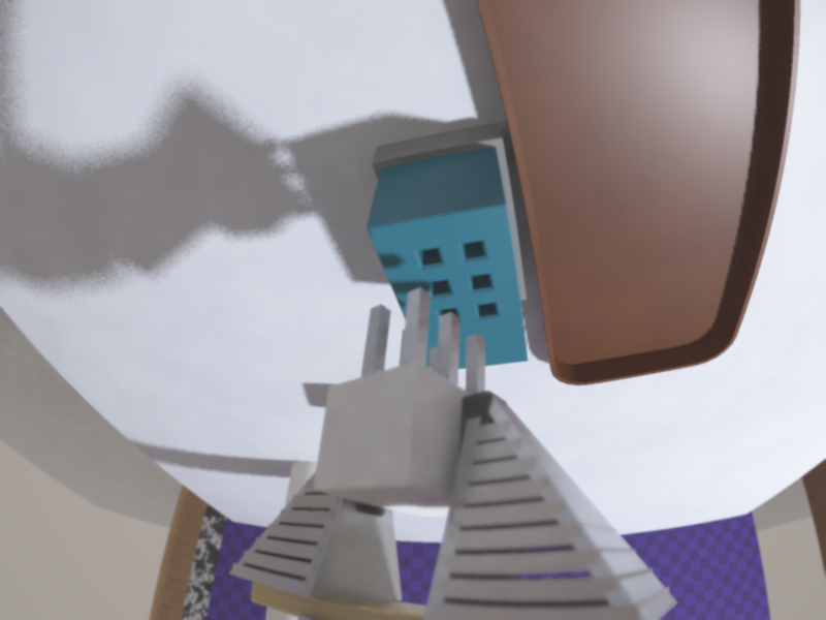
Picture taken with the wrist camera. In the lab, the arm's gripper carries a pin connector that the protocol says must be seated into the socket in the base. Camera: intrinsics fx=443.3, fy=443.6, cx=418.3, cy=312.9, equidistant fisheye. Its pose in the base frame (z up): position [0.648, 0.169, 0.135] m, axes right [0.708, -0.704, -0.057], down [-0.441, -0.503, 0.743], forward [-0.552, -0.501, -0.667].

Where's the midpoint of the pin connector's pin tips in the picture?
(430, 324)
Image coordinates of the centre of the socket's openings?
(460, 286)
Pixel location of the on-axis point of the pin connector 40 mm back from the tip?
(419, 482)
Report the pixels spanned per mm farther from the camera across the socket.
2.5
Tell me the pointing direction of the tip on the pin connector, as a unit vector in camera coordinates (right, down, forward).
[0.07, -0.84, 0.54]
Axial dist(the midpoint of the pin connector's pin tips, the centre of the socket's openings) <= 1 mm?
no
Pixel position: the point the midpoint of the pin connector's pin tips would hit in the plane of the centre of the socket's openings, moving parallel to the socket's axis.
(432, 276)
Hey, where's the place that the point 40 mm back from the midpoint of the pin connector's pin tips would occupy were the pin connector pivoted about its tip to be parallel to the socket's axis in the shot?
(421, 474)
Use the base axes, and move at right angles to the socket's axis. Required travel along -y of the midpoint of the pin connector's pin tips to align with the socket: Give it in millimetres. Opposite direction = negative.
8.0
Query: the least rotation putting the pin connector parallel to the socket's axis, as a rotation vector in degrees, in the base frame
[-6, 7, 0]
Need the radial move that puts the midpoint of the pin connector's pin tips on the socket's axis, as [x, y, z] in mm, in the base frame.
[3.2, -8.0, 0.0]
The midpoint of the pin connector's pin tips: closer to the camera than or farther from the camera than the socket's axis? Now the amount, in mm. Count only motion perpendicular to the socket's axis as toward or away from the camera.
closer, 3.7 mm
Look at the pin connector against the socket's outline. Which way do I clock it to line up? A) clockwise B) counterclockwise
A
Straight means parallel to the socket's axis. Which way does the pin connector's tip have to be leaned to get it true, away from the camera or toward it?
Away
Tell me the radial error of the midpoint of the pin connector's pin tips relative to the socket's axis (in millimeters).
8.6 mm
